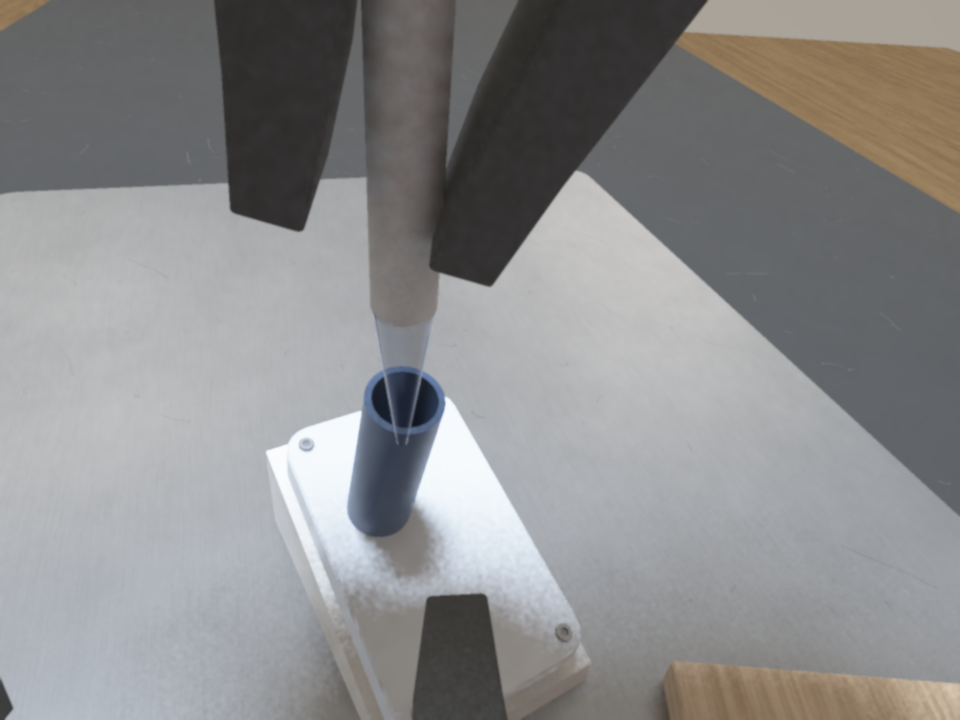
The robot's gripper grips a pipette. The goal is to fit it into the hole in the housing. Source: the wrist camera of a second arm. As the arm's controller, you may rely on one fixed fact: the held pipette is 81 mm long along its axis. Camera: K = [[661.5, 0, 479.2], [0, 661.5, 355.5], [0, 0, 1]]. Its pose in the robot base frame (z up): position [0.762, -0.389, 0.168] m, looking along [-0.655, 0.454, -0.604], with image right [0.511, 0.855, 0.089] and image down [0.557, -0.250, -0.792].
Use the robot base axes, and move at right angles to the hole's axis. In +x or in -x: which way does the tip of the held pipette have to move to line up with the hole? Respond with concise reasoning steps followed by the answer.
Move right ≈ -1.3 mm, along [0.57, 0.81, -0.16]
Move away from the camera ≈ 11.6 mm, along [-0.78, 0.59, 0.22]
x: -1.3 × 0.57 + 11.6 × -0.78 = -9.8 mm
Answer: -x

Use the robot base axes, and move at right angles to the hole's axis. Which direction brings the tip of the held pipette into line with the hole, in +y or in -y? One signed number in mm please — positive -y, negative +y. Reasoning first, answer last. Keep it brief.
Move right ≈ -1.3 mm, along [0.57, 0.81, -0.16]
Move away from the camera ≈ 11.6 mm, along [-0.78, 0.59, 0.22]
y: -1.3 × 0.81 + 11.6 × 0.59 = 5.8 mm
Answer: -5.8

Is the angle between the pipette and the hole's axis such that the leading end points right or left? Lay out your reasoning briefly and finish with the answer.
Leading end at (401, 442)
50 mm back along its center line: (405, 202)
If it were straight, that would be at (454, 238)
The difference has a component of 57.4 px left
At about 7.82 px/mm, that's 57.4 / 7.82 = 7.3 mm
Its back end leans asin(7.3 / 50) = 8° that way, so its leading end points right
Answer: Right

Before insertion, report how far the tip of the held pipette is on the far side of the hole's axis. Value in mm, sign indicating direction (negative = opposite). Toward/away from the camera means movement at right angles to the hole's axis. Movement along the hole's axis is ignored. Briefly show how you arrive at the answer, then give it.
Leading end at (401, 442), hole at (405, 398)
Gap along the axis ≈ 2.8 mm
Pushed straight in, it lands at (399, 450)
Its miss has a component of 51.0 px toward the camera
Scale that way ≈ 4.39 px/mm
Offset = 51.0 / 4.39 = 11.6 mm
Answer: -11.6

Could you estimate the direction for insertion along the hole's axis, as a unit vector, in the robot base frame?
[-0.27, 0.00, -0.96]

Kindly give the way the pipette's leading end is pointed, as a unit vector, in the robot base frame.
[-0.09, 0.05, -0.99]

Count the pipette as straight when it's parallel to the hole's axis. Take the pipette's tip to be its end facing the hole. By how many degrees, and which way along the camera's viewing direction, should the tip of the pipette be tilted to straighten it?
6° away from the camera

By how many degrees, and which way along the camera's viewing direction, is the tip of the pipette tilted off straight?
6° toward the camera

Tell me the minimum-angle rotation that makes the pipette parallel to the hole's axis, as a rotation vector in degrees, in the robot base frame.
[-3, 10, 1]

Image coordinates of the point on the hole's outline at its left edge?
(372, 390)

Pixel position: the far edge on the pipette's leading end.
(402, 438)

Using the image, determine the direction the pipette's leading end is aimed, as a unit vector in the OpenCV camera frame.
[-0.09, 0.72, 0.69]

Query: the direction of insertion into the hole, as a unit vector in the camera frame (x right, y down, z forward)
[-0.22, 0.61, 0.76]

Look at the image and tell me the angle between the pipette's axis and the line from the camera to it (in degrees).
39°

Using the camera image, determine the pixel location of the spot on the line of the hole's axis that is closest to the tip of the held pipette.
(407, 390)
